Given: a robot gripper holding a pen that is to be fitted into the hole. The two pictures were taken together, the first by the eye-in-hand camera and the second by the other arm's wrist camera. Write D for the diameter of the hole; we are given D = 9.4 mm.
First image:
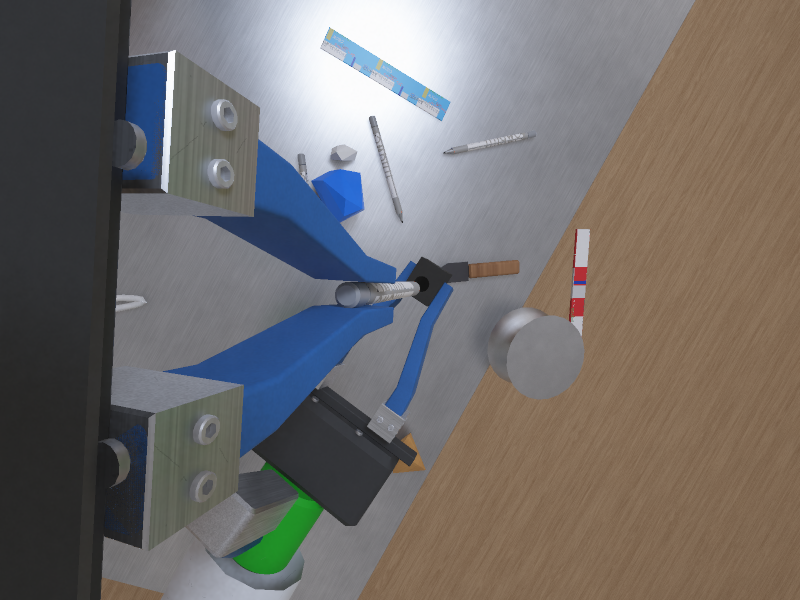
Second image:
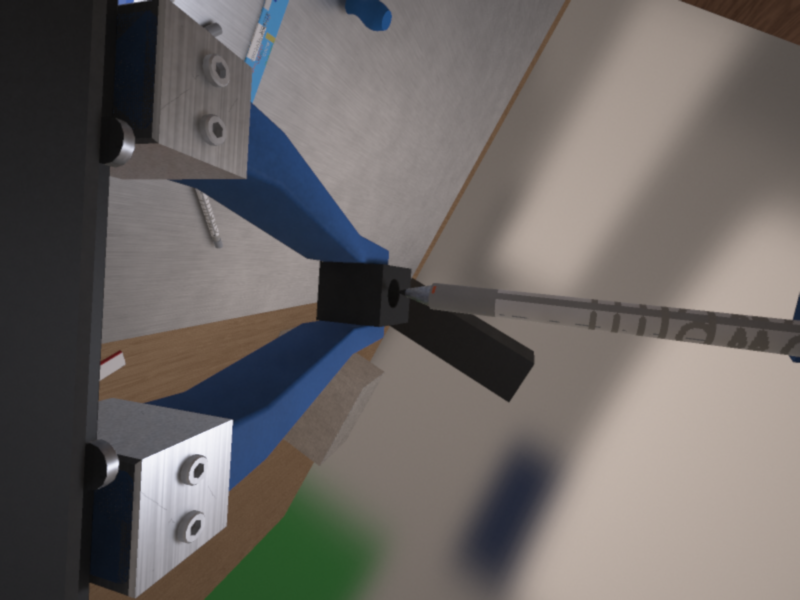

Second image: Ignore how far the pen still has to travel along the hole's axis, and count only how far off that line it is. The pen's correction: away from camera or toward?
Away from the camera.

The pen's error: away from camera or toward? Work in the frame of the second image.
Toward the camera.

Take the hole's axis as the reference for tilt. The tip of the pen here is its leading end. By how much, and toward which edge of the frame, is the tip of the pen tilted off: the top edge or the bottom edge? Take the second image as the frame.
2° toward the top edge

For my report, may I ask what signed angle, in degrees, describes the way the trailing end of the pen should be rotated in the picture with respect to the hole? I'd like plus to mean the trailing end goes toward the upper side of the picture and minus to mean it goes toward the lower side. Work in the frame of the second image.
+2°
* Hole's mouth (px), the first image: (421, 284)
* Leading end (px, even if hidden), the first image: (416, 288)
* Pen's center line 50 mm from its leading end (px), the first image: (398, 290)
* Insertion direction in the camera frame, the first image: [0.22, -0.01, 0.97]
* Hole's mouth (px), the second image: (394, 293)
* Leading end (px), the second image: (398, 291)
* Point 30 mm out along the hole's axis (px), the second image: (485, 300)
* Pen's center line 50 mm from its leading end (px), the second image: (567, 311)
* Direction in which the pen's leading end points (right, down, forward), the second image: [-0.92, -0.11, 0.38]
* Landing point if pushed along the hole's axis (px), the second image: (389, 291)
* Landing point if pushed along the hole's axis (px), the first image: (417, 288)

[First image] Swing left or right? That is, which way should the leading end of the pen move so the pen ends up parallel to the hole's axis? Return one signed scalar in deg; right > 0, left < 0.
2

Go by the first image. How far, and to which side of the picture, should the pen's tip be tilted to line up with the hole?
2° to the right

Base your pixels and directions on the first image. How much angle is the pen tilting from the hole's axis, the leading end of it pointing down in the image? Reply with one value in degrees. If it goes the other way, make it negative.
-1
